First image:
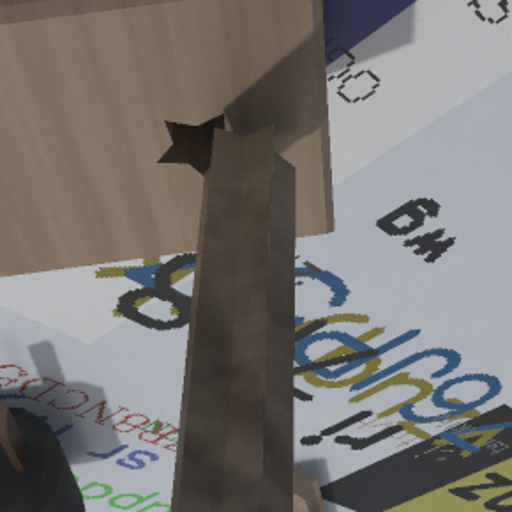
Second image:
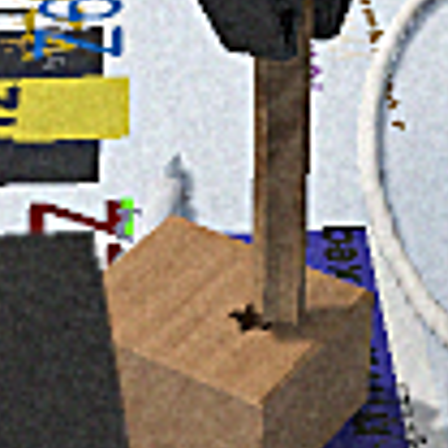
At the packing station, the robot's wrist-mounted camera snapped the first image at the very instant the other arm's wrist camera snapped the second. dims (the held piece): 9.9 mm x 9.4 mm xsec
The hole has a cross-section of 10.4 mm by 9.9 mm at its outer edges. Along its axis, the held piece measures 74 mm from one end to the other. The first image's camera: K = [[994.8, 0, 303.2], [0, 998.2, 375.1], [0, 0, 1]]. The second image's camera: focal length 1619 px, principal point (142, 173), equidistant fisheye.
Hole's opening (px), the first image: (200, 146)
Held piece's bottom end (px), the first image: (248, 158)
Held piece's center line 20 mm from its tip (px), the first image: (240, 293)
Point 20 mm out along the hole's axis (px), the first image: (214, 298)
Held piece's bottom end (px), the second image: (278, 313)
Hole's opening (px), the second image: (254, 318)
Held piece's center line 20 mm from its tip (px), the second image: (281, 210)
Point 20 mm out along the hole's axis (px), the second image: (255, 228)
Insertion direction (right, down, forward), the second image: [0.03, 0.84, 0.55]
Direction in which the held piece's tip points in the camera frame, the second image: [0.01, 0.93, 0.36]
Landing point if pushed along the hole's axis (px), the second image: (278, 326)
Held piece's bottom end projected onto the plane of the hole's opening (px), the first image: (245, 137)
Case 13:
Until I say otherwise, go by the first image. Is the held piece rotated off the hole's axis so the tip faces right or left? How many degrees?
Right, 7°
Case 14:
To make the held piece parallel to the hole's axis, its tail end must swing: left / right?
Right
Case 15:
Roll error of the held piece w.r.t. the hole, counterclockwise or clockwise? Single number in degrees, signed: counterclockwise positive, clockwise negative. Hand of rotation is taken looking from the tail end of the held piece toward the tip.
0
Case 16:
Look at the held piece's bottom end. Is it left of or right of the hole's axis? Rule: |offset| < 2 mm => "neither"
Right
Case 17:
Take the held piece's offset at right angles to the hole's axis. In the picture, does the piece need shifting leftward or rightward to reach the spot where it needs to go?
It needs shifting leftward.
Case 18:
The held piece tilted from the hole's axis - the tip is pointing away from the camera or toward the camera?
Away
